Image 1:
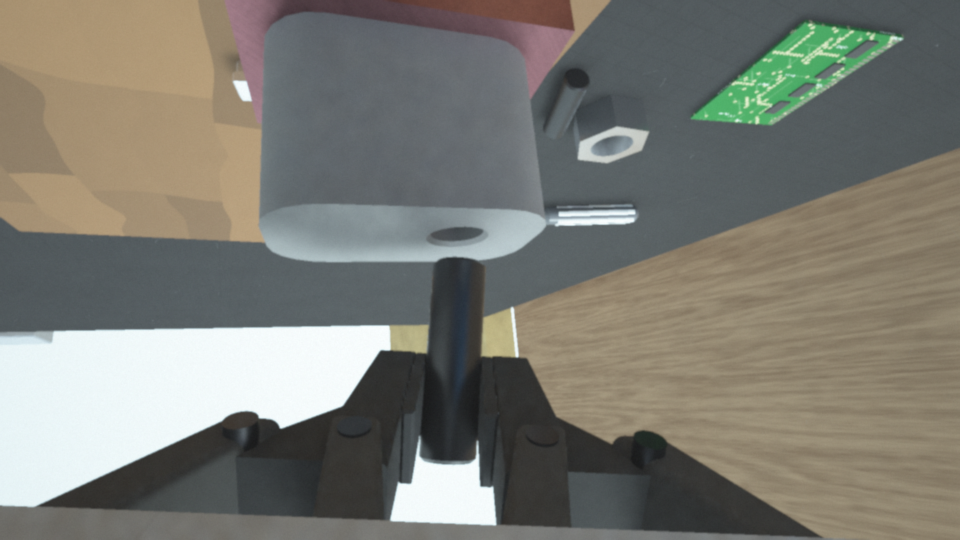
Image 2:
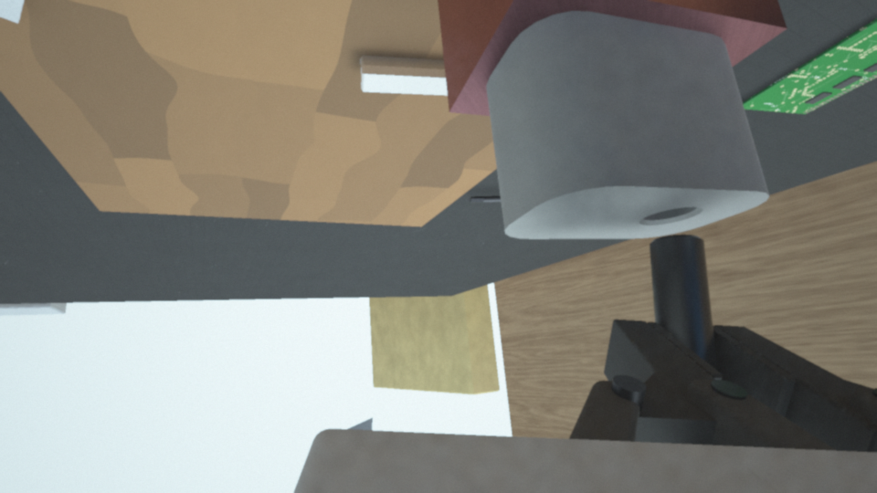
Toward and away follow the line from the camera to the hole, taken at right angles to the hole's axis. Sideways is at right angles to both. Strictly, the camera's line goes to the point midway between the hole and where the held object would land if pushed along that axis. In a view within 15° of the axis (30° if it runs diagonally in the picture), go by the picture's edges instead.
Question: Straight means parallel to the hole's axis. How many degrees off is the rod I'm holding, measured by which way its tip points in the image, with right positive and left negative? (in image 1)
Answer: 8°

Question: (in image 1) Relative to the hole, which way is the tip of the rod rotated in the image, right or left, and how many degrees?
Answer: Right, 8 degrees
